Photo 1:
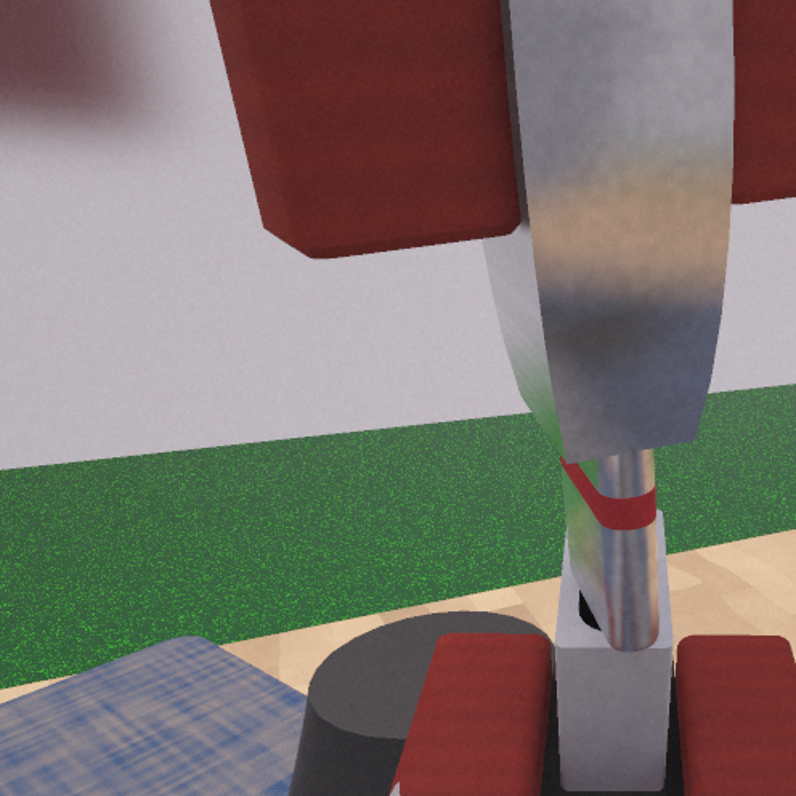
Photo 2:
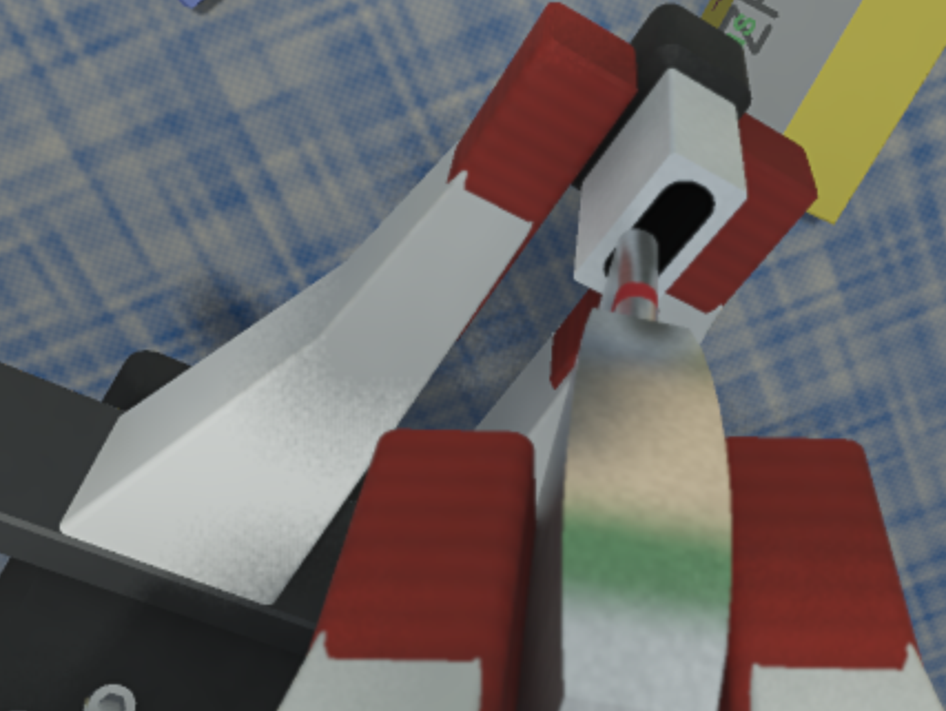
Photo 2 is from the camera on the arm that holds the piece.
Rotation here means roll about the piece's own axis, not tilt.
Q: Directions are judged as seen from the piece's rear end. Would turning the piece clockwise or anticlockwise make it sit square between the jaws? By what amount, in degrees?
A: 13° anticlockwise
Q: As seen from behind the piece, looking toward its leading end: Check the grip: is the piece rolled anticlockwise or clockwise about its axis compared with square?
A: Clockwise
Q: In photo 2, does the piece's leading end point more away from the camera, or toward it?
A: Away
